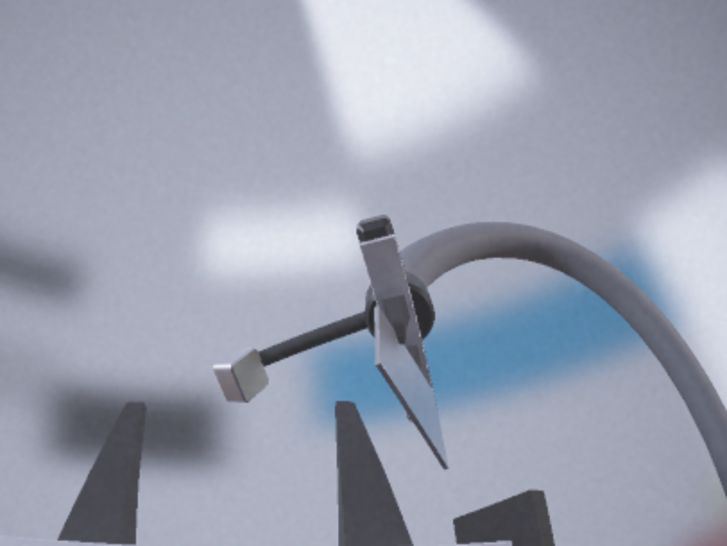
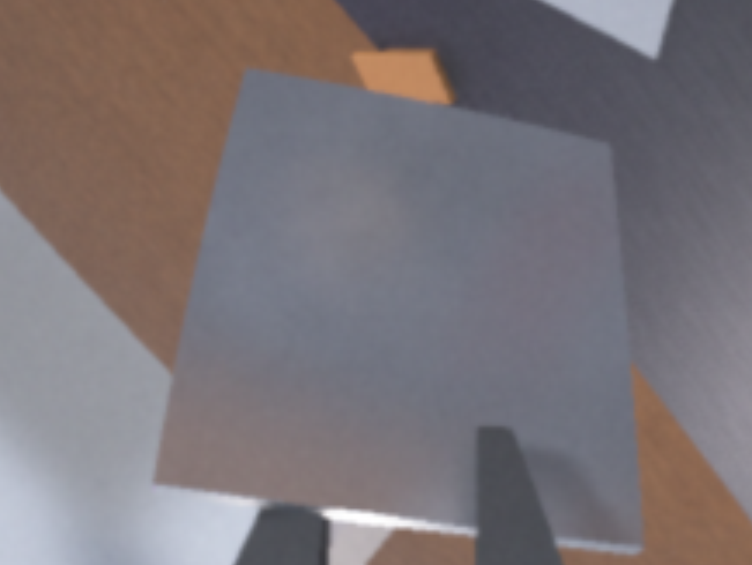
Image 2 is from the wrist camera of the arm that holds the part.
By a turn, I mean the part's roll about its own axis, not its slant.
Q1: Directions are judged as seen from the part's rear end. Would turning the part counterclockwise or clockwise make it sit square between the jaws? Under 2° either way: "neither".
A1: counterclockwise
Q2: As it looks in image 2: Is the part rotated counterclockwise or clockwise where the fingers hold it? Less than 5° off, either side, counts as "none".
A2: clockwise
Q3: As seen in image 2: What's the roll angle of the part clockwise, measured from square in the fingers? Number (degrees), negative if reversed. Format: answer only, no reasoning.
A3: 17
